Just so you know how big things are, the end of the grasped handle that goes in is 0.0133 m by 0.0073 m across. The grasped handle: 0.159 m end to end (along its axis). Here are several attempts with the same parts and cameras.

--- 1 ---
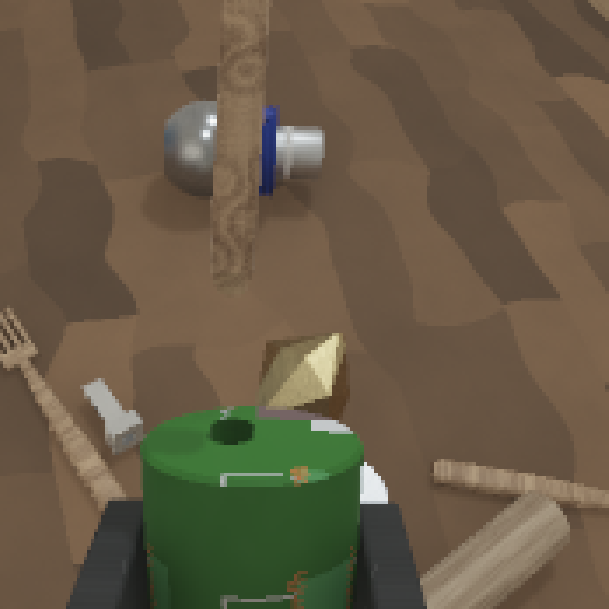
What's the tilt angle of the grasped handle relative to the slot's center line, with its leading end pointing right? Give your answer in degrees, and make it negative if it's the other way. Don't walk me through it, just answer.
-2
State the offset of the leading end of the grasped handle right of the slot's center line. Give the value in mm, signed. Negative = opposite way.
0.0
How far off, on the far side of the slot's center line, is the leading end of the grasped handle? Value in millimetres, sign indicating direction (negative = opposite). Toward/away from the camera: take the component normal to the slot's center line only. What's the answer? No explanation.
-7.0
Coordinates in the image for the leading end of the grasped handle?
(231, 291)
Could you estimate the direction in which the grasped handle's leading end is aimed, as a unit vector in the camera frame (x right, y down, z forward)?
[-0.06, 0.93, 0.37]

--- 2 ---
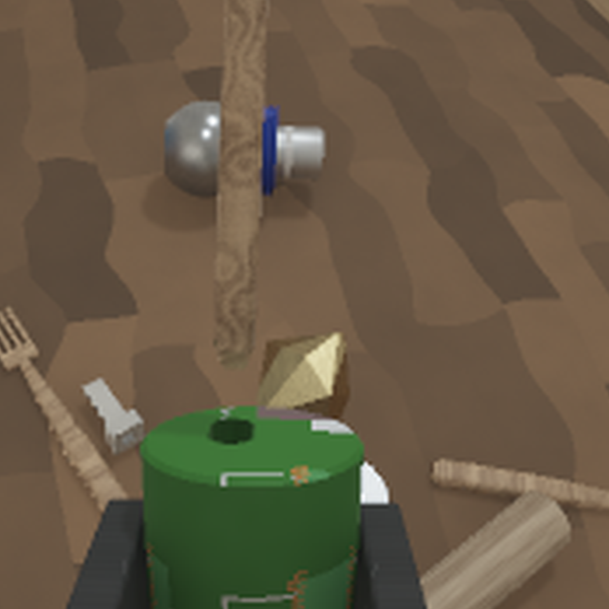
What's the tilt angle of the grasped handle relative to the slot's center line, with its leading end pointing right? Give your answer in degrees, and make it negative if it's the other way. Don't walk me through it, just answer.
-1
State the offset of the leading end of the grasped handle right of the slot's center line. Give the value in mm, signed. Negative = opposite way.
+0.6
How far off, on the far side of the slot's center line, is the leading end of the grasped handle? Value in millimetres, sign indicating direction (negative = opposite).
+2.7
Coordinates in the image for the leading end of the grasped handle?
(234, 364)
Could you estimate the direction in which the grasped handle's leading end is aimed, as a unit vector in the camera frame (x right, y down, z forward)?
[-0.04, 0.93, 0.37]

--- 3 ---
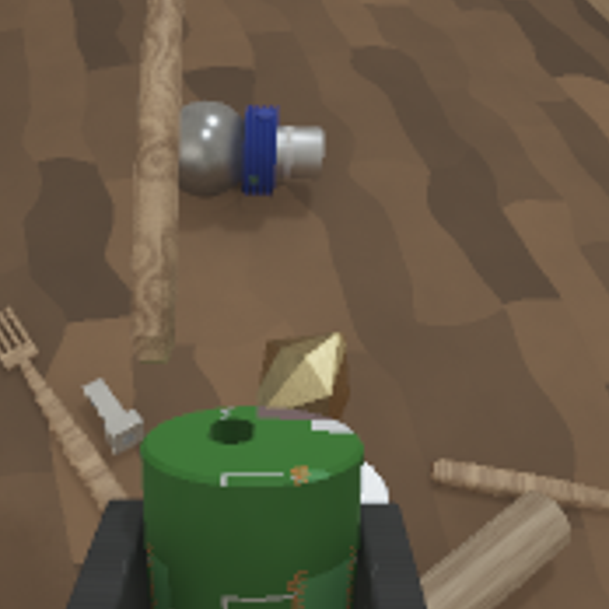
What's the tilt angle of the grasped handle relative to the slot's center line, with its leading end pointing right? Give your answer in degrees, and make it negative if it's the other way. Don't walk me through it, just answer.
-1
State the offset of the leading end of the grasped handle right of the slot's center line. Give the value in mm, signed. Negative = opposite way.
-14.4
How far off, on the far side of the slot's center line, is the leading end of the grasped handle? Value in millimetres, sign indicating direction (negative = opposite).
+2.0
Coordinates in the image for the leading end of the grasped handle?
(152, 362)
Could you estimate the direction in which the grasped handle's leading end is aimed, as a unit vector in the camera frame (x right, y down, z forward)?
[0.00, 1.00, 0.04]

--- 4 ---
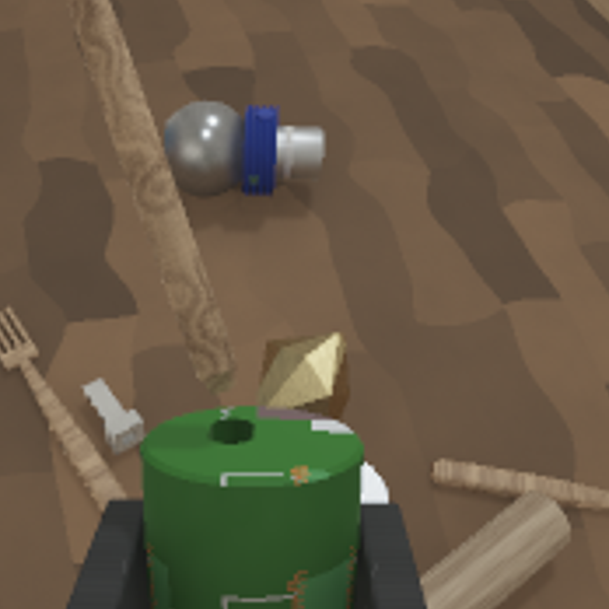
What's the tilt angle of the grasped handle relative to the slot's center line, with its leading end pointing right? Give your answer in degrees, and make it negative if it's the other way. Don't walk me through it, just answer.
+19
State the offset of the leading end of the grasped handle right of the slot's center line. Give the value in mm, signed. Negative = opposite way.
-1.6
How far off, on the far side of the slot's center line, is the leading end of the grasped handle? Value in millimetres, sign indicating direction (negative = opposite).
-3.7
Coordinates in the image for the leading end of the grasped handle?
(222, 386)
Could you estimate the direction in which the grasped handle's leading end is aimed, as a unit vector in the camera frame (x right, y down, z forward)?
[0.30, 0.88, 0.37]

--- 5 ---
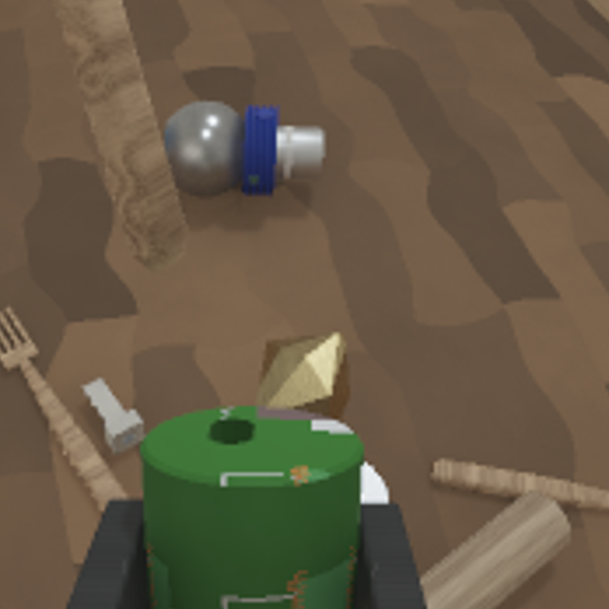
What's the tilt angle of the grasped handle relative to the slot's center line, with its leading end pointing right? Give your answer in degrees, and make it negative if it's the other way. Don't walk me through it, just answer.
+15
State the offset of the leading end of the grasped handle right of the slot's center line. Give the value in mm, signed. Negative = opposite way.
-11.8
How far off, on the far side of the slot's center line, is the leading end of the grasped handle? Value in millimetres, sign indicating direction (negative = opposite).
+8.0
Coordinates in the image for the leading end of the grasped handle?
(166, 262)
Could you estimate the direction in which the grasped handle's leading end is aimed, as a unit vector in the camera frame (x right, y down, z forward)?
[0.22, 0.80, 0.55]

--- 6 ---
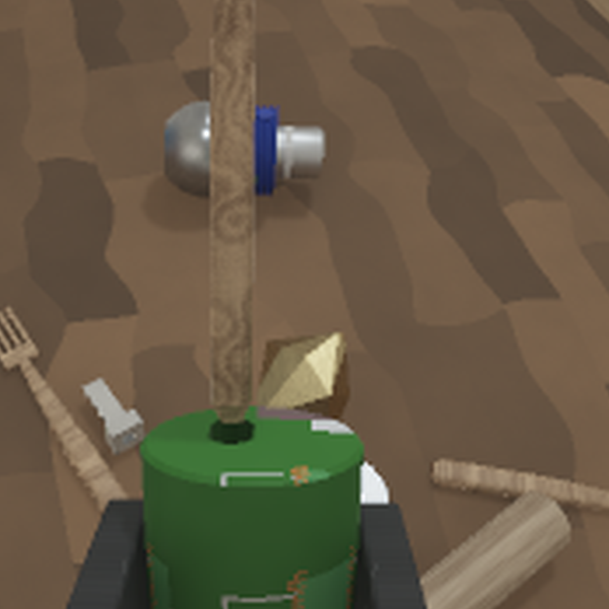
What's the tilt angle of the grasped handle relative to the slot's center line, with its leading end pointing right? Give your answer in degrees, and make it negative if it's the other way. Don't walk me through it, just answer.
0
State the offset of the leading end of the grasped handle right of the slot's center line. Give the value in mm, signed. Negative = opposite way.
0.0
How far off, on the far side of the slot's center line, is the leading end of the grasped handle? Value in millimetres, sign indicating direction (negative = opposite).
0.0
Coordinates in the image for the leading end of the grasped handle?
(231, 416)
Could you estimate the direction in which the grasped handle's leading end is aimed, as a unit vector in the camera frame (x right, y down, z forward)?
[-0.02, 0.92, 0.39]

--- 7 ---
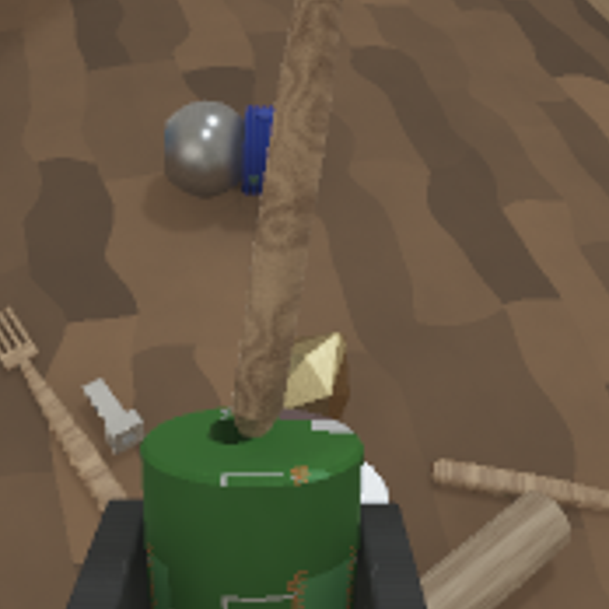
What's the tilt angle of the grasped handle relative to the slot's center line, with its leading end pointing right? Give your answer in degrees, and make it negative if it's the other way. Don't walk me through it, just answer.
-8
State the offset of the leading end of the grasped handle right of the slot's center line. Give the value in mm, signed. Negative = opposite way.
+4.2
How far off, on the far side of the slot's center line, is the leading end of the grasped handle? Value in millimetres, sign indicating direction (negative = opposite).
-5.3
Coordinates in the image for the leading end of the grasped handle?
(254, 430)
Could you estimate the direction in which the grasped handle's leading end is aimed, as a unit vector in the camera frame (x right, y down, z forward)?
[-0.15, 0.92, 0.37]
